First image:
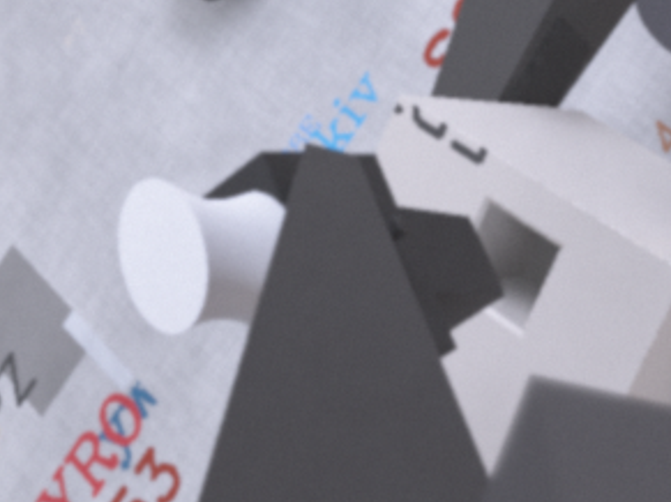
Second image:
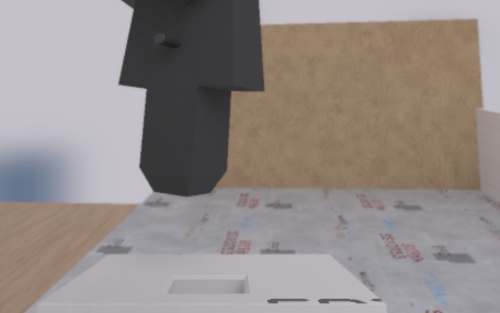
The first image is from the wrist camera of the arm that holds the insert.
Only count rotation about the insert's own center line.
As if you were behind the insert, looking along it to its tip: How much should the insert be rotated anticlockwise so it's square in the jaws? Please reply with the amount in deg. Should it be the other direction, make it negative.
30
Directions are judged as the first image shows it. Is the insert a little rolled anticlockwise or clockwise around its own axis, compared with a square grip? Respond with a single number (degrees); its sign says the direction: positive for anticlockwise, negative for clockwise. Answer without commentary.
-30
